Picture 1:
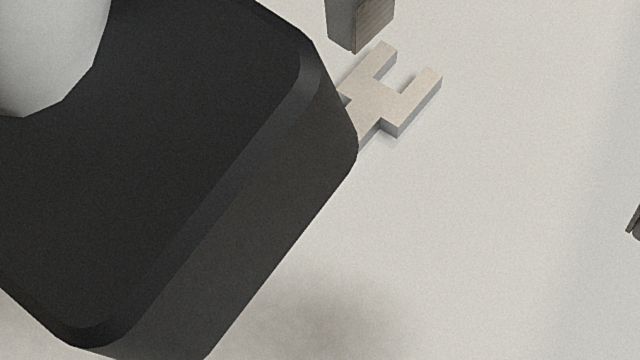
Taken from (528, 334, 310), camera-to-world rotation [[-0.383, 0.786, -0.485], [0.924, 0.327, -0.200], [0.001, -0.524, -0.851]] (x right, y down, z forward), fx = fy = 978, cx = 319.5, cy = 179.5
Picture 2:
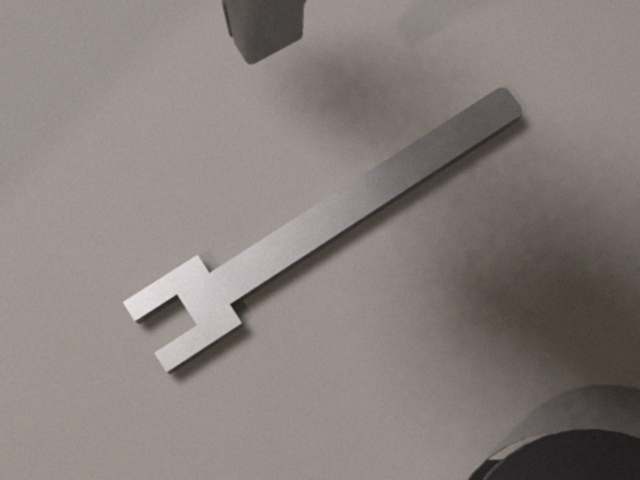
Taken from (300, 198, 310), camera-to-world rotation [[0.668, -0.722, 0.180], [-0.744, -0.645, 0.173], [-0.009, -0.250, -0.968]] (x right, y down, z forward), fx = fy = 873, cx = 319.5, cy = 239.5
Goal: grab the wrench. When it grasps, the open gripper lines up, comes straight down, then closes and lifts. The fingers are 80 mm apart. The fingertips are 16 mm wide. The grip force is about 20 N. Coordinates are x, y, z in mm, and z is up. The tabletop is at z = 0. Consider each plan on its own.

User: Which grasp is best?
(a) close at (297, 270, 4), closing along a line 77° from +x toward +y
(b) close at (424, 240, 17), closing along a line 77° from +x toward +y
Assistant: (a)
